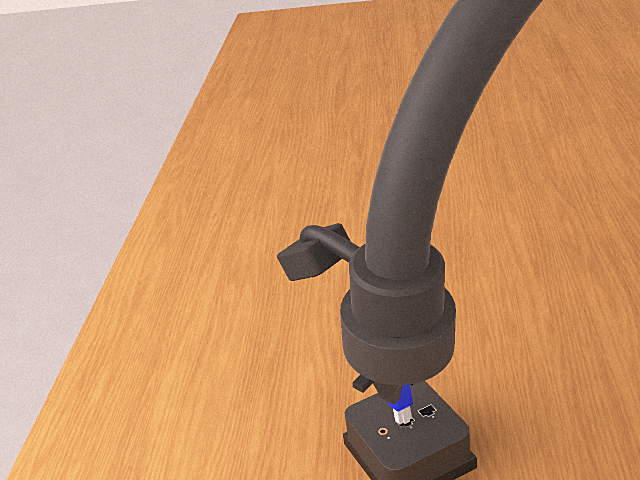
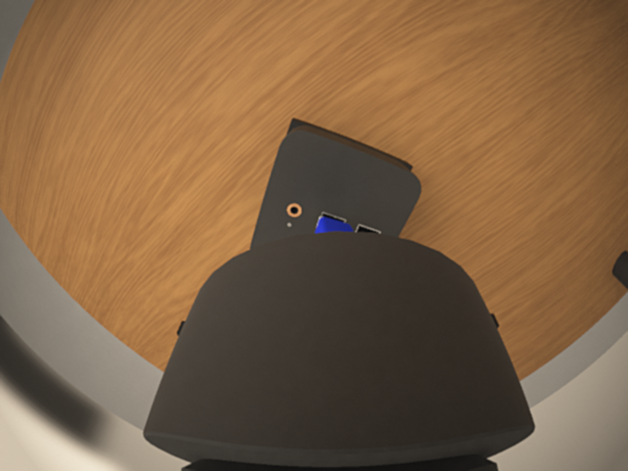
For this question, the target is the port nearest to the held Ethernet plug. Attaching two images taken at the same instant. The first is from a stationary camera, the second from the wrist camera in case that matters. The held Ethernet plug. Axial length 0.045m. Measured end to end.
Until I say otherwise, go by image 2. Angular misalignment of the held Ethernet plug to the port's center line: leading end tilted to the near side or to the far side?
Far side
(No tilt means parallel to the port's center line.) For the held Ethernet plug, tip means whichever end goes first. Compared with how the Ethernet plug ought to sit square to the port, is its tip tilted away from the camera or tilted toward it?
Away from the camera
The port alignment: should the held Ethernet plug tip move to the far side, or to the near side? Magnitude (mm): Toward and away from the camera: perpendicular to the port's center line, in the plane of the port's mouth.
0.2 mm to the far side
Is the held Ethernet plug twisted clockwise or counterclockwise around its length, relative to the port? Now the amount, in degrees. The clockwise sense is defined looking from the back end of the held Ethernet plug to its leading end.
3° counterclockwise
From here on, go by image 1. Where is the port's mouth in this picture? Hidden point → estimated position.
(405, 420)
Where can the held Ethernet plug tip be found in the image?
(403, 419)
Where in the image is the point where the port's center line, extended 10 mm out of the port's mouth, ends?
(404, 411)
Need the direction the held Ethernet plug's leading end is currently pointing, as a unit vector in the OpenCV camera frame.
[0.18, 0.90, 0.40]
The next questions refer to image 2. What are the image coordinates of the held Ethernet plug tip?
(328, 224)
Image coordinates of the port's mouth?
(331, 222)
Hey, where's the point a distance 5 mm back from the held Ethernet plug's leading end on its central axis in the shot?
(329, 227)
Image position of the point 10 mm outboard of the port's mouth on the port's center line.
(332, 231)
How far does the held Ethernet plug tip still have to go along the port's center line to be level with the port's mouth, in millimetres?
2.5 mm
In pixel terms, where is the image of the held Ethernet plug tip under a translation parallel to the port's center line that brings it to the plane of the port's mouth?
(328, 222)
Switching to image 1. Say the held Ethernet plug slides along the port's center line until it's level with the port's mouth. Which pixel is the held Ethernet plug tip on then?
(403, 422)
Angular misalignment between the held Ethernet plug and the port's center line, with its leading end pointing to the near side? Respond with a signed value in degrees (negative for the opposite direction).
8
